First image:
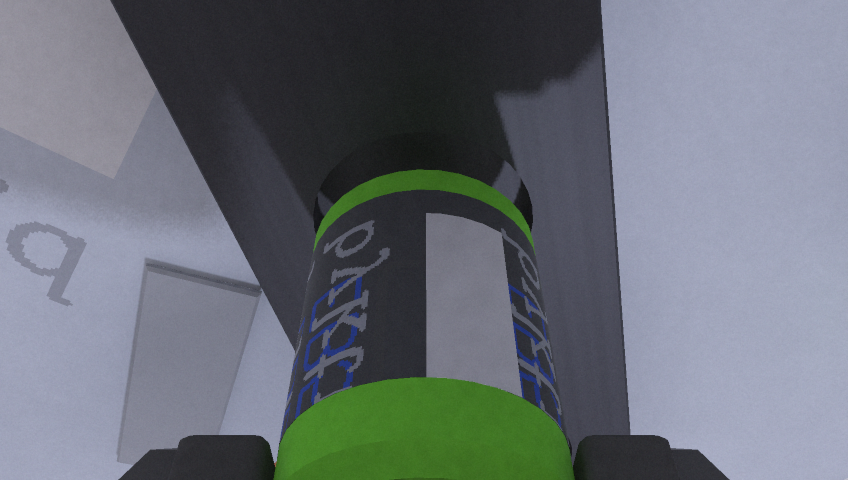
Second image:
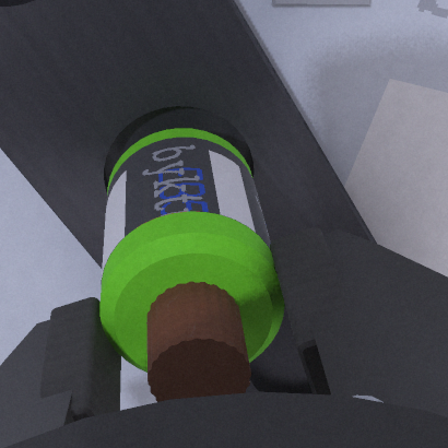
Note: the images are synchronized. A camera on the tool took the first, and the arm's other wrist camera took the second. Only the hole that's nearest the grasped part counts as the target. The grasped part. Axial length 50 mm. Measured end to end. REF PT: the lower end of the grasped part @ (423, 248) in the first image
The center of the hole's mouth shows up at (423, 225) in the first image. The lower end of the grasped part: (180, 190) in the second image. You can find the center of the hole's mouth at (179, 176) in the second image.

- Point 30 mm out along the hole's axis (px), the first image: (423, 423)
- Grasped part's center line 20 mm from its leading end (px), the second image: (186, 250)
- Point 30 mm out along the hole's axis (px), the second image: (188, 267)
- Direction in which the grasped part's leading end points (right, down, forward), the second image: [-0.05, -0.51, 0.86]
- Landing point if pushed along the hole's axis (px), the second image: (179, 177)
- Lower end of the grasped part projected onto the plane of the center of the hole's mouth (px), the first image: (423, 223)
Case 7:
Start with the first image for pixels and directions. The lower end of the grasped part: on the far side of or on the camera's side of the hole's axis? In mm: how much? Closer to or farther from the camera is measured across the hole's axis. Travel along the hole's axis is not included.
0.3 mm to the camera's side
